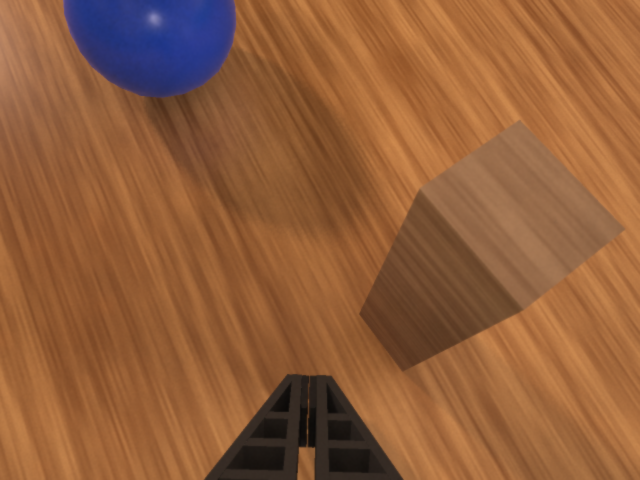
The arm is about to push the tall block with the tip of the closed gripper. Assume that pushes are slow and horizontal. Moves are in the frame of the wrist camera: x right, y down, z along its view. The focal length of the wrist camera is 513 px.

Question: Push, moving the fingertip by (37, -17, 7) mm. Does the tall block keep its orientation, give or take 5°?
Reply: No.
